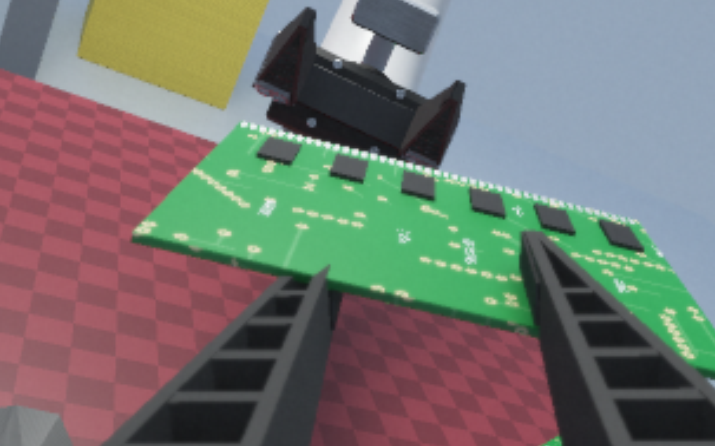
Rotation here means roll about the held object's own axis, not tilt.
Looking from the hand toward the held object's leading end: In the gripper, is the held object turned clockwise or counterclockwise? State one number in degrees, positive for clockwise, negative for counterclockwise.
15
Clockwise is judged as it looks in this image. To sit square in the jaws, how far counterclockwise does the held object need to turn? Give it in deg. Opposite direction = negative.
15
